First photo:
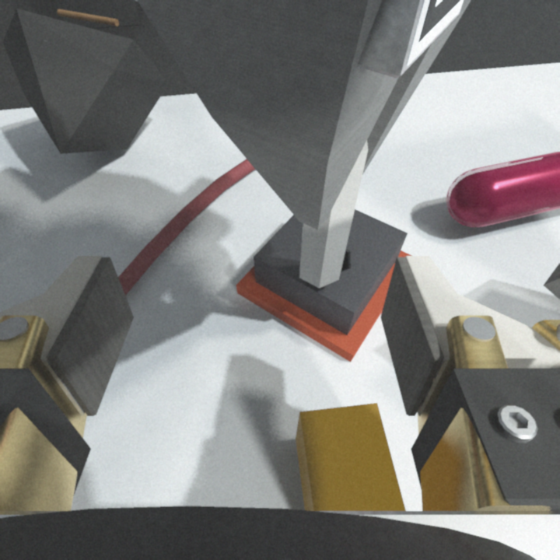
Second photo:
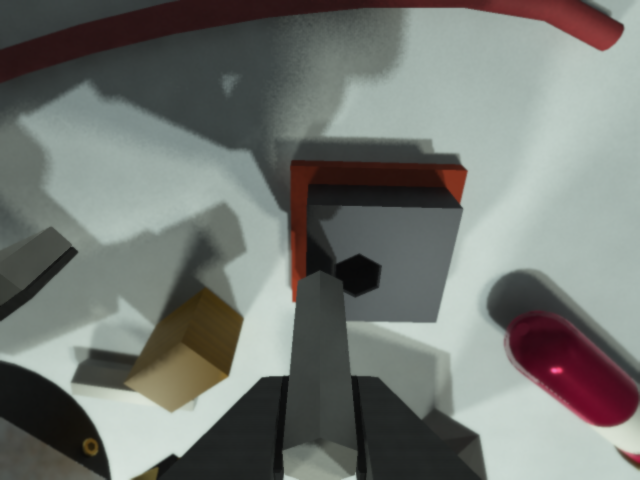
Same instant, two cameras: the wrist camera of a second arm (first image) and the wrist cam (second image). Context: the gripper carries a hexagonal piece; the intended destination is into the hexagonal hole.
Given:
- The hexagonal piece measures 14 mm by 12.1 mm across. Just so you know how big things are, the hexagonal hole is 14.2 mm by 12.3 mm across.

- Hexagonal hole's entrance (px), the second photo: [357, 276]

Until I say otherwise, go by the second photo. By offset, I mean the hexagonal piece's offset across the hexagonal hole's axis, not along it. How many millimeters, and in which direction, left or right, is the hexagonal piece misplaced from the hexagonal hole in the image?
11 mm, left
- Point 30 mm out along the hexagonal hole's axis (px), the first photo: [342, 189]
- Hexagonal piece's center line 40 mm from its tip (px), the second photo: [320, 427]
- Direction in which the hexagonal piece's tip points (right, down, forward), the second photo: [0.00, -0.49, 0.87]
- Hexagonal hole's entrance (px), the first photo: [330, 257]
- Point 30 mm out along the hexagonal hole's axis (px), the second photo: [369, 356]
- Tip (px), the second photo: [320, 291]
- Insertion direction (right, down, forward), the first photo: [0.00, 0.58, 0.81]
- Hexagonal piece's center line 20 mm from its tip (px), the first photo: [325, 225]
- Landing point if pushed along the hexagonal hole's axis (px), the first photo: [317, 280]
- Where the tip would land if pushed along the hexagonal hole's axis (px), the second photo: [320, 279]
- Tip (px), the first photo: [319, 269]
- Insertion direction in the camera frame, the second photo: [0.00, -0.49, 0.87]

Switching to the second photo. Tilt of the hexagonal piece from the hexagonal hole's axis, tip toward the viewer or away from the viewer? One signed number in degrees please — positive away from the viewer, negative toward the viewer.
0
